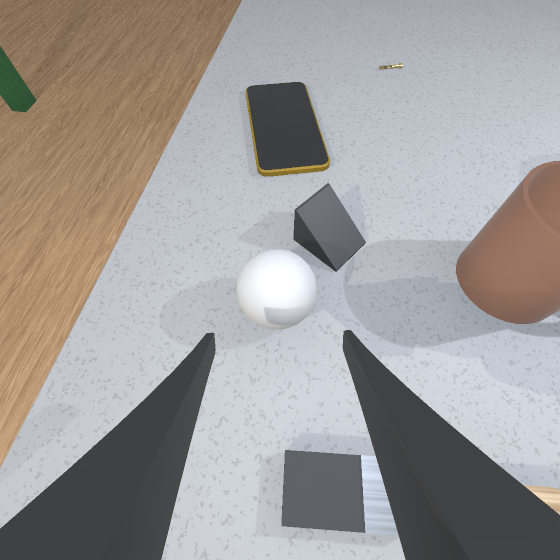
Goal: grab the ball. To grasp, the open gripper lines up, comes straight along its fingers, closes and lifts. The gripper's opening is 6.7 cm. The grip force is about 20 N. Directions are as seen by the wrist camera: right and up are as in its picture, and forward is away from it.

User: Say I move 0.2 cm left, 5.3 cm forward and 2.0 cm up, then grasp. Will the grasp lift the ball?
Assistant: Yes
